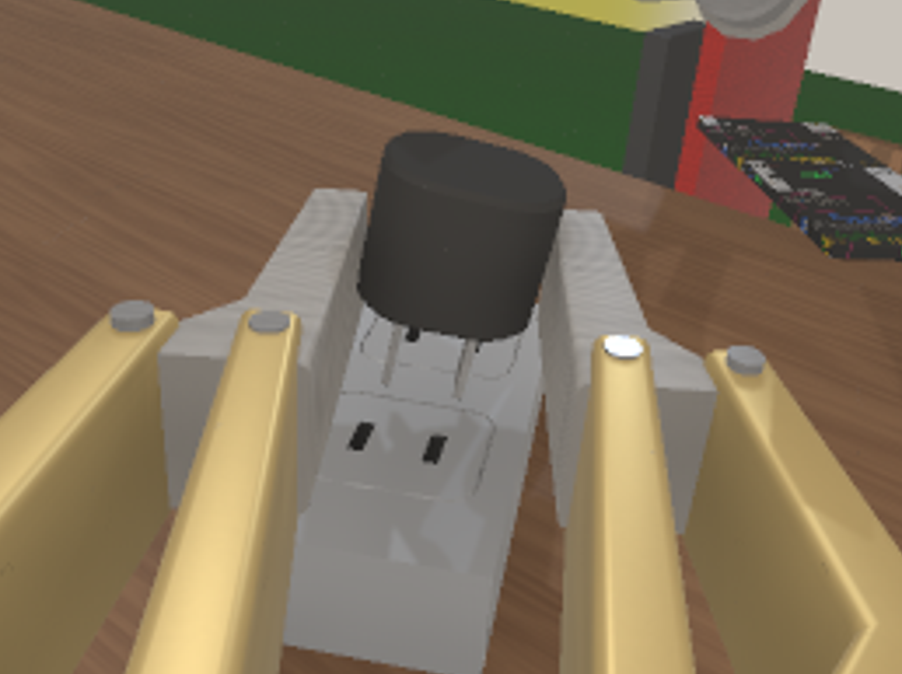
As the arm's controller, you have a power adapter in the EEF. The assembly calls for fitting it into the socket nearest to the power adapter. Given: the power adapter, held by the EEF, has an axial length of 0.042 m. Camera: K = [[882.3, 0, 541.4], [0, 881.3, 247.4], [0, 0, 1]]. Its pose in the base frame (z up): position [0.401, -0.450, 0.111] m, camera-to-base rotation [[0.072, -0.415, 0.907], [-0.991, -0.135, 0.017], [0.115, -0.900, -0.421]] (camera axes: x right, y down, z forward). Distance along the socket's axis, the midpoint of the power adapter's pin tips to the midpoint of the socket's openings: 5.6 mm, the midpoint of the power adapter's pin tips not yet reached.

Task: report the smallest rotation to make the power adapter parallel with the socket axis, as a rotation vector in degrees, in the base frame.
[-9, 0, 0]
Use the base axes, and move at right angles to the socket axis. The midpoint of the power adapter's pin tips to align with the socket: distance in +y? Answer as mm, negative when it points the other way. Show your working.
Move right ≈ -3.6 mm, along [0.17, -0.99, 0.00]
Move away from the camera ≈ -9.7 mm, along [0.99, 0.17, 0.00]
y: -3.6 × -0.99 + -9.7 × 0.17 = 1.9 mm
=> 1.9
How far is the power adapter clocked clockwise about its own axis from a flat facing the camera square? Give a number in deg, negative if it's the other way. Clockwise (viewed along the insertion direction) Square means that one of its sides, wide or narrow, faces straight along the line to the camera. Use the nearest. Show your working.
Across its leading end, its midline runs from (382, 375) to (461, 390)
Square to the camera, that would run from (383, 373) to (461, 392)
So it's rolled about 4° counterclockwise
=> -4
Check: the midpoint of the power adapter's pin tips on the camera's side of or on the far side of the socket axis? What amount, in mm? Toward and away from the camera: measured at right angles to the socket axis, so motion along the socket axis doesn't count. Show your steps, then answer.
Leading end at (422, 382), socket at (397, 442)
Gap along the axis ≈ 5.6 mm
Pushed straight in, it lands at (420, 408)
Its miss has a component of 34.1 px away from the camera
Scale that way ≈ 3.52 px/mm
Offset = 34.1 / 3.52 = 9.7 mm
=> 9.7 mm to the far side
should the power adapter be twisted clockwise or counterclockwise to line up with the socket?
clockwise
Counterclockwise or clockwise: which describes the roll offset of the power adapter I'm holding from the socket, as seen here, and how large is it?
Counterclockwise, 10°.
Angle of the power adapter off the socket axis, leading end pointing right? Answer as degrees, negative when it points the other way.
-9
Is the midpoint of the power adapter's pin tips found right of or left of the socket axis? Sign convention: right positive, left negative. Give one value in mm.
3.6
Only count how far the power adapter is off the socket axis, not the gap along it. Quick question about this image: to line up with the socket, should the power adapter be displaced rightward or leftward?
It should be displaced leftward.
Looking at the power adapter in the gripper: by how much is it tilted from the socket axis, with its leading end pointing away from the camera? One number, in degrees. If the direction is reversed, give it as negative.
1
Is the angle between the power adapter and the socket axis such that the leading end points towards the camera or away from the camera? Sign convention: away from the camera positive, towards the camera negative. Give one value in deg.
1
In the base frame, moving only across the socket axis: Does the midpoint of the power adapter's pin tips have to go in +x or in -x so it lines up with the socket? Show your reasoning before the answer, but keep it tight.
Move right ≈ -3.6 mm, along [0.17, -0.99, 0.00]
Move away from the camera ≈ -9.7 mm, along [0.99, 0.17, 0.00]
x: -3.6 × 0.17 + -9.7 × 0.99 = -10.2 mm
=> -x
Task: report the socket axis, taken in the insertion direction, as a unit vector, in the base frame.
[0.00, 0.00, -1.00]
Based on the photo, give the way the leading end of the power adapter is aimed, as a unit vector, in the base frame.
[-0.01, 0.15, -0.99]
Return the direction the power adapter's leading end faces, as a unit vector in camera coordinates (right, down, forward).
[-0.26, 0.87, 0.41]
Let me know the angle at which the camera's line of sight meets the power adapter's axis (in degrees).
55
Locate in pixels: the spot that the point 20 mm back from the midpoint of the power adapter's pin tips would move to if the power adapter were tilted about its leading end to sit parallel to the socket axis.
(429, 282)
